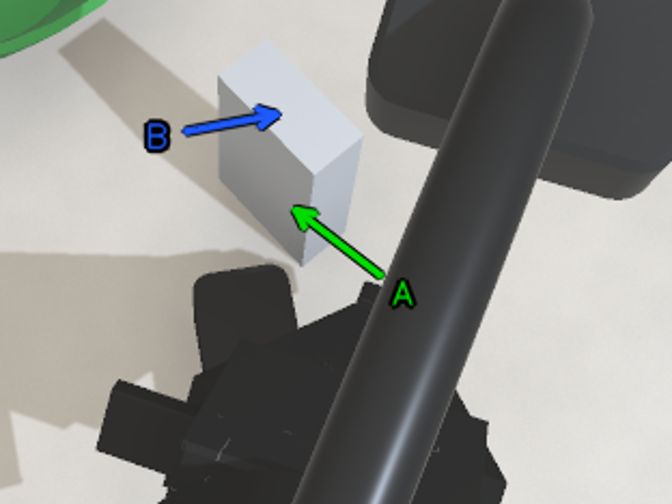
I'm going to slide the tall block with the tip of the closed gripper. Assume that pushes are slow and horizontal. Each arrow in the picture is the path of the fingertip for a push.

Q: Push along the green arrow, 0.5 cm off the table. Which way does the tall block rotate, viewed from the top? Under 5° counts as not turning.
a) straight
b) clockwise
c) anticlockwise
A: a
